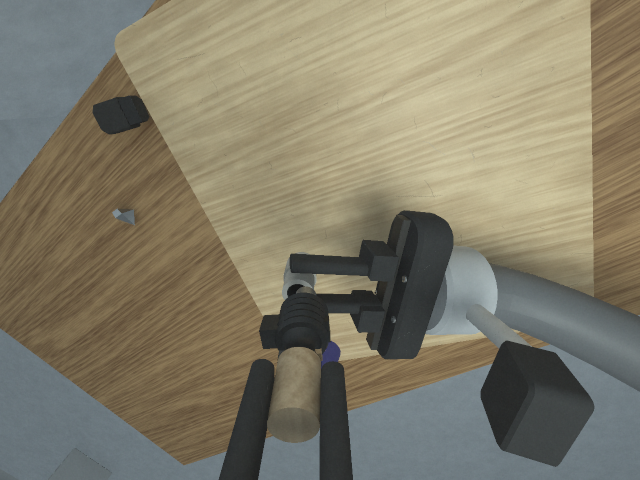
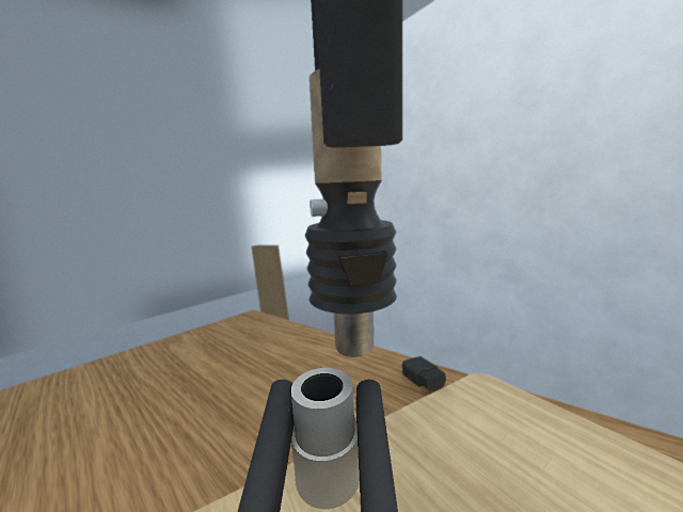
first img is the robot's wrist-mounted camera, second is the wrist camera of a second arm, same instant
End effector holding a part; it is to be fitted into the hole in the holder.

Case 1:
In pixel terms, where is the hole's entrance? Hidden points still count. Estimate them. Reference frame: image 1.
(297, 293)
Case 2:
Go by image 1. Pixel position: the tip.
(306, 294)
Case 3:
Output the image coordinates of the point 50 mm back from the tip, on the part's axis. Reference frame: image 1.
(299, 359)
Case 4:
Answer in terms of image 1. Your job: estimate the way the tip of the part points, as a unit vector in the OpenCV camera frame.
[0.01, -0.38, 0.93]
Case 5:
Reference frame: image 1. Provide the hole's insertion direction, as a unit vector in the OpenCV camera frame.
[0.01, -0.38, 0.93]
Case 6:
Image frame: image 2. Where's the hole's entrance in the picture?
(322, 386)
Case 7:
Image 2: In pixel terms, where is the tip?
(354, 346)
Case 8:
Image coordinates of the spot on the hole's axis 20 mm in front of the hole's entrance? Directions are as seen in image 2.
(318, 334)
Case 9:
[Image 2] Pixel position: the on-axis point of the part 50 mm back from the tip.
(348, 190)
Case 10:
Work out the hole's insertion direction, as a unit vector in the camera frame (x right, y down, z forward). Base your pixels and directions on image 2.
[0.04, 0.97, 0.22]
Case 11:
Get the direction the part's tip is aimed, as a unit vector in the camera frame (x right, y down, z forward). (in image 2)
[0.04, 0.97, 0.22]
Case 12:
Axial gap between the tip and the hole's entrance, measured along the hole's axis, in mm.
18 mm
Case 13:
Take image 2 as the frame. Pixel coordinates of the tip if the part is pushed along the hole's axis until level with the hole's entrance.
(356, 395)
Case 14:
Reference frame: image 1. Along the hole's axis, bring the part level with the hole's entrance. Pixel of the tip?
(307, 279)
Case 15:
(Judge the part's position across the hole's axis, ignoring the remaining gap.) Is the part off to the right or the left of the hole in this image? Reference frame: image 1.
The right
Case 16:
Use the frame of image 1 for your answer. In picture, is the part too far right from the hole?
Yes
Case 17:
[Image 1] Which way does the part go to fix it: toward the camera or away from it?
Away from the camera, 12 mm.
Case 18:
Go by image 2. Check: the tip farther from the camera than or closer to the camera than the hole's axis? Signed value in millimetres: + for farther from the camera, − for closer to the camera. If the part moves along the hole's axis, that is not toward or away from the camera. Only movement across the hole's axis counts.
-6
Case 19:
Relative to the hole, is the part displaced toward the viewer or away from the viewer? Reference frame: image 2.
Toward the viewer
